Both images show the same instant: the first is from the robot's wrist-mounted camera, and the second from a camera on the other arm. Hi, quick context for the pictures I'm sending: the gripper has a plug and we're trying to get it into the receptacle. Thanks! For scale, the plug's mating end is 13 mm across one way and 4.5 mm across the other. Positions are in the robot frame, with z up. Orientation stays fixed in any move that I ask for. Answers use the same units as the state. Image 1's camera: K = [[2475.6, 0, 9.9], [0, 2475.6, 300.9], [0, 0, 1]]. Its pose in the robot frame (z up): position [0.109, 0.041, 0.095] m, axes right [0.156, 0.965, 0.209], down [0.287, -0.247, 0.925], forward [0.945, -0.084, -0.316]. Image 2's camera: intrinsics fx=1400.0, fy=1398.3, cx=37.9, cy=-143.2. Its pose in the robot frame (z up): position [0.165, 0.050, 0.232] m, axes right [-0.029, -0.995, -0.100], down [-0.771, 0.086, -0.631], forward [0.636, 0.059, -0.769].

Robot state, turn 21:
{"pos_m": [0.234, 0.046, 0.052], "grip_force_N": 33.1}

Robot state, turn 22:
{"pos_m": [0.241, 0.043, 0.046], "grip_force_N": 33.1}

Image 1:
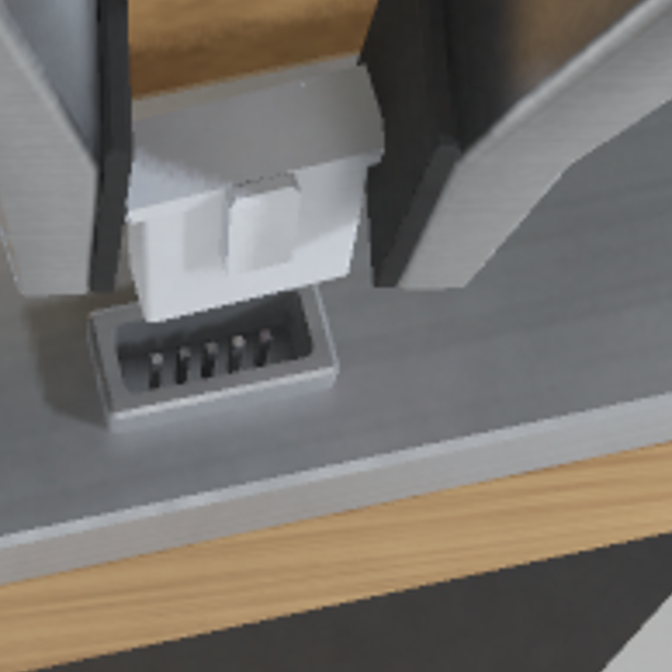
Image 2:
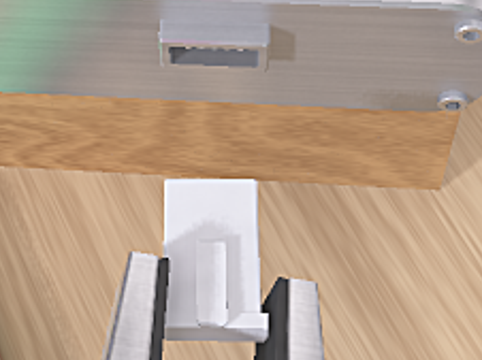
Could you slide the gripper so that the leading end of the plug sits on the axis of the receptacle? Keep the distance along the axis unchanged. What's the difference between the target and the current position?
[0.000, 0.000, -0.002]

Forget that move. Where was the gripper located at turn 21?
[0.234, 0.046, 0.052]

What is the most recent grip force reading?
33.1 N

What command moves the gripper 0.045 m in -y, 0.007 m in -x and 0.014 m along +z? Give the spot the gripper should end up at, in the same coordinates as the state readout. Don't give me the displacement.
[0.234, -0.002, 0.060]
